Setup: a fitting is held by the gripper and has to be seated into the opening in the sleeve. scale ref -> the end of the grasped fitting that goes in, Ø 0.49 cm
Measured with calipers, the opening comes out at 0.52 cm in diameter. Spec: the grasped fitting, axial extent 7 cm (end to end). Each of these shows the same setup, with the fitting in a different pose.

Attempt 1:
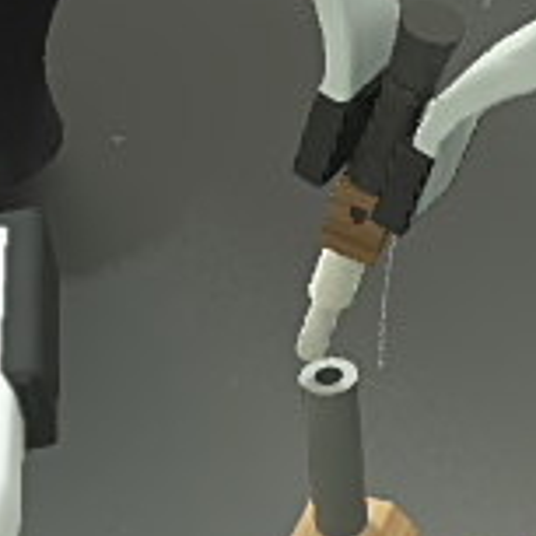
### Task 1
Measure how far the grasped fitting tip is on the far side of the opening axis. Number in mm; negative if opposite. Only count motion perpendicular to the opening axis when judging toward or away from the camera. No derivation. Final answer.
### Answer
-0.4
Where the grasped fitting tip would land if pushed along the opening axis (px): [312, 378]

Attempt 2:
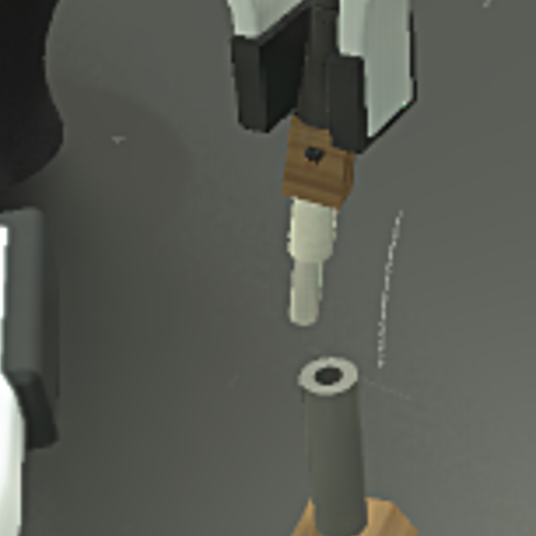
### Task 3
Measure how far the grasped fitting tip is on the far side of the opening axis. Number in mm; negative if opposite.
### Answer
2.3
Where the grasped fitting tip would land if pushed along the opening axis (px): [308, 369]

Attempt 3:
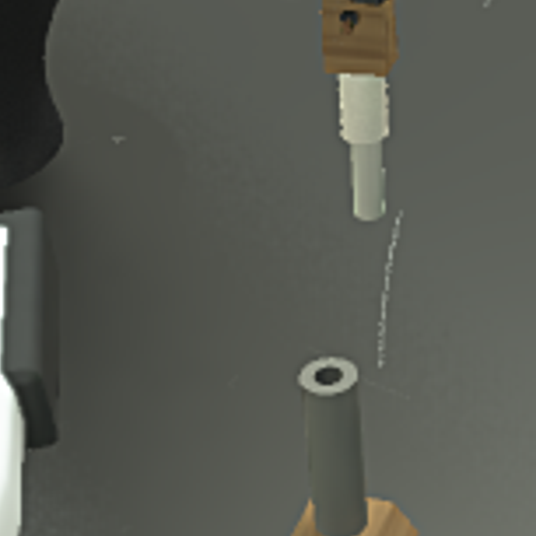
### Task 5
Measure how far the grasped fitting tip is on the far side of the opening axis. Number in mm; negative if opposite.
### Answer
4.8
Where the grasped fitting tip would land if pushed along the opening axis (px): [378, 354]
